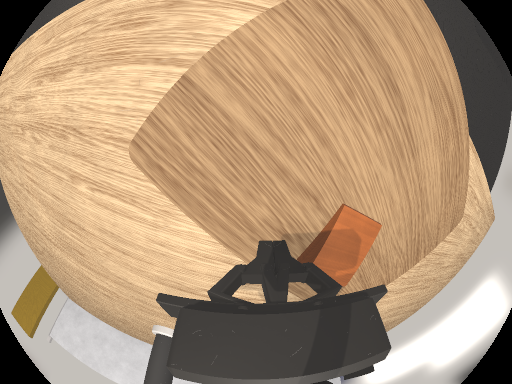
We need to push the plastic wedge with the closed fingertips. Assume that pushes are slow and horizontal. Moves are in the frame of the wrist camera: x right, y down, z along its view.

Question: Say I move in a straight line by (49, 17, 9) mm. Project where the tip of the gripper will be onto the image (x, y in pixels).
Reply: (328, 258)

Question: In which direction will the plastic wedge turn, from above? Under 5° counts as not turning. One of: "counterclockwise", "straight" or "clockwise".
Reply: straight
